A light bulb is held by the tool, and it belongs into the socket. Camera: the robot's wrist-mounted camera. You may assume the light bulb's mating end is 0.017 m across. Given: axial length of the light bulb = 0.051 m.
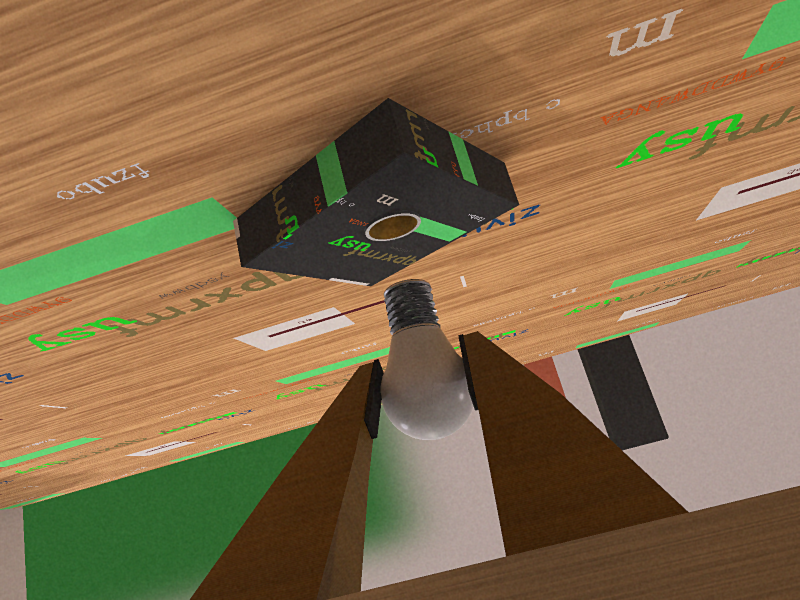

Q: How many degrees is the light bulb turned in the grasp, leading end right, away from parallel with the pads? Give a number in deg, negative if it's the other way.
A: 2

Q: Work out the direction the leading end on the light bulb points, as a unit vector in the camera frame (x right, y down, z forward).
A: [-0.18, -0.91, 0.38]

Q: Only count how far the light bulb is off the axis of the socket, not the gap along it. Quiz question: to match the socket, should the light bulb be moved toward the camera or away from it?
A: Away from it

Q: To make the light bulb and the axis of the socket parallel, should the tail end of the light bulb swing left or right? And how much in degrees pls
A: Right, 3 deg

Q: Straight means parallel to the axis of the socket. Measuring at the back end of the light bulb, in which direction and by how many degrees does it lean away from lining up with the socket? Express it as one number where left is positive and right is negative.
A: +3°

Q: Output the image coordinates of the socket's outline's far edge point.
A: (395, 237)

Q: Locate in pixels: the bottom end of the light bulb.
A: (406, 289)

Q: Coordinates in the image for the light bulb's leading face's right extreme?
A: (428, 284)

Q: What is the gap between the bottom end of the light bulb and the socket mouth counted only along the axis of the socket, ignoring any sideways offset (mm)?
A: 24.9 mm

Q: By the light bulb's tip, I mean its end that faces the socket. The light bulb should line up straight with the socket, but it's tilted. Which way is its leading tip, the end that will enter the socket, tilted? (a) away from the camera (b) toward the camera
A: a

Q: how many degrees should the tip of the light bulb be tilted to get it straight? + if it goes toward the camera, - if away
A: +5°

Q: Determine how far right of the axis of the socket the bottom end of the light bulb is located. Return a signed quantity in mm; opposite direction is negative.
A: -1.0

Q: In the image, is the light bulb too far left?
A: Yes

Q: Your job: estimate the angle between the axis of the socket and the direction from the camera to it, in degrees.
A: 66 deg

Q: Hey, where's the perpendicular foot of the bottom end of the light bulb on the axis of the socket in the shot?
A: (410, 291)

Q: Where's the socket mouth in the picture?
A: (393, 227)

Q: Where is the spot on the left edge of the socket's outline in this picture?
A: (369, 234)

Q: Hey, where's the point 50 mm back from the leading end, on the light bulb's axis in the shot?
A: (437, 435)

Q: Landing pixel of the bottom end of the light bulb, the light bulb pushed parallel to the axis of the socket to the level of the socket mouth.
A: (389, 224)

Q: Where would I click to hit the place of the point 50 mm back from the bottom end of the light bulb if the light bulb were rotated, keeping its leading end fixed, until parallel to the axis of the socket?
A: (446, 435)
